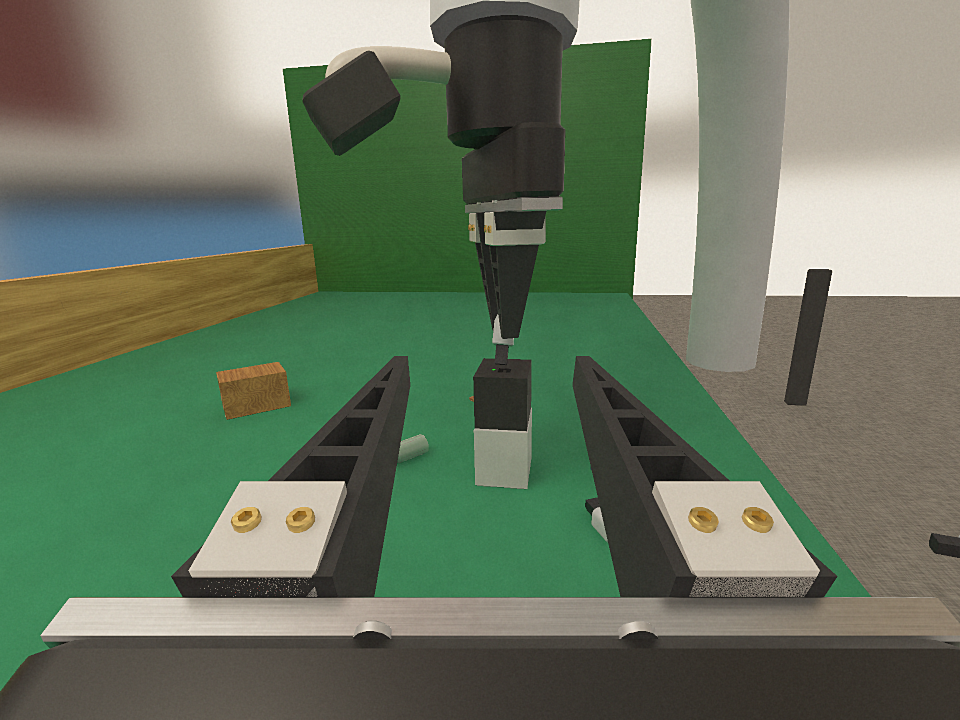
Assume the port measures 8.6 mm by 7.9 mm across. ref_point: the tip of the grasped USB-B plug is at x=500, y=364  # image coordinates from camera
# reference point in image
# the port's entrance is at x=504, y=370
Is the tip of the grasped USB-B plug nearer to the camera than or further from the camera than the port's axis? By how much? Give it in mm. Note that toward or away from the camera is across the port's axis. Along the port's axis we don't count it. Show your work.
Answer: Bottom at x=500, y=364, port at x=504, y=370
Gap along the axis ≈ 5.4 mm
Pushed straight in, it lands at x=500, y=372
Its miss has a component of 2.3 px nearer to the camera
Scale that way ≈ 0.51 px/mm
Offset = 2.3 / 0.51 = 4.5 mm
Answer: 4.5 mm nearer
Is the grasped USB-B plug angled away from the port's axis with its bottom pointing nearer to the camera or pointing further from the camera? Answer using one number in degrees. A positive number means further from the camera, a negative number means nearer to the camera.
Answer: -21
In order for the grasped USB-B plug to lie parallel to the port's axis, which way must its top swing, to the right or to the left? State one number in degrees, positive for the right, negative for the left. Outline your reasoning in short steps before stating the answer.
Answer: Bottom at x=500, y=364
10 mm back along its center line: x=502, y=348
If it were straight, that would be at x=500, y=348
The difference has a component of 1.7 px to the right
At about 1.64 px/mm, that's 1.7 / 1.64 = 1.0 mm
Its top leans asin(1.0 / 10) = 6° that way, so its bottom points to the left
Answer: -6
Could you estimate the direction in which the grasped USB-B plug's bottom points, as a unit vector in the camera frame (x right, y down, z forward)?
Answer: [-0.10, 0.99, -0.06]
